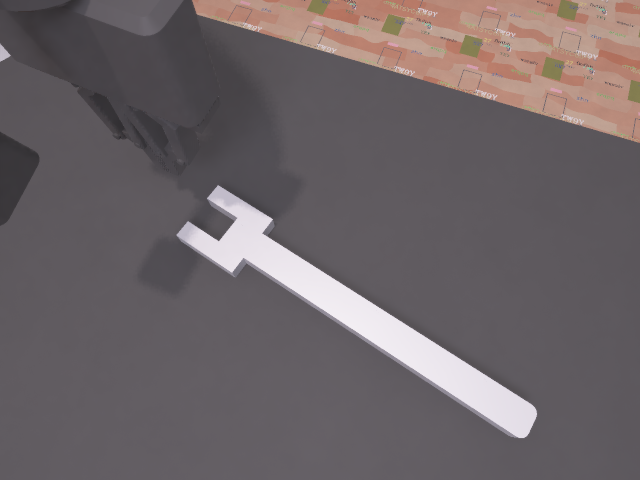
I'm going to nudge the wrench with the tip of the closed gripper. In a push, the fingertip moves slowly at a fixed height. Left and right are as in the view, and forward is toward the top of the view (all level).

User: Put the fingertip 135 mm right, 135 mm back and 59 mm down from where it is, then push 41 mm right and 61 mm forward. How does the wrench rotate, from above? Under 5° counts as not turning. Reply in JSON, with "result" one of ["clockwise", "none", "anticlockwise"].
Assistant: {"result": "anticlockwise"}
